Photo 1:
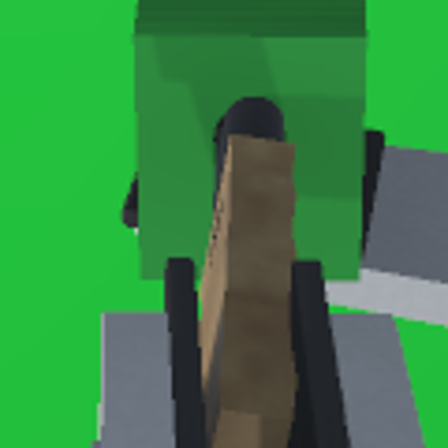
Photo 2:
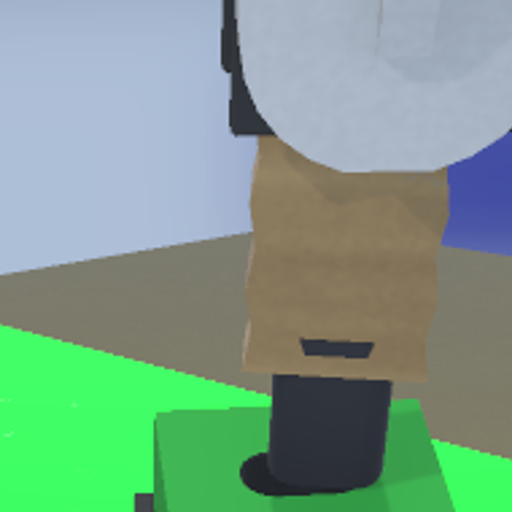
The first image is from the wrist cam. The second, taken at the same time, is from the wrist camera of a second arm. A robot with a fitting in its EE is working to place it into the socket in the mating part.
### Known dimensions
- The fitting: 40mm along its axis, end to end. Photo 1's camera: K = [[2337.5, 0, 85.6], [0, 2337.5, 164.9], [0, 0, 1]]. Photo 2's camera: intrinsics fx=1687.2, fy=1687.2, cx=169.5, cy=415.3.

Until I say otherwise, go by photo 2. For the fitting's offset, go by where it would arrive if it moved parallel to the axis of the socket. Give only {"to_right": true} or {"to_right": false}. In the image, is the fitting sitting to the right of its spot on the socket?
{"to_right": true}

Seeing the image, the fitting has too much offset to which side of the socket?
The right

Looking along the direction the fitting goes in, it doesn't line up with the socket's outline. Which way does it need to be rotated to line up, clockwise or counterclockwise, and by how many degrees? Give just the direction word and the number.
counterclockwise 10
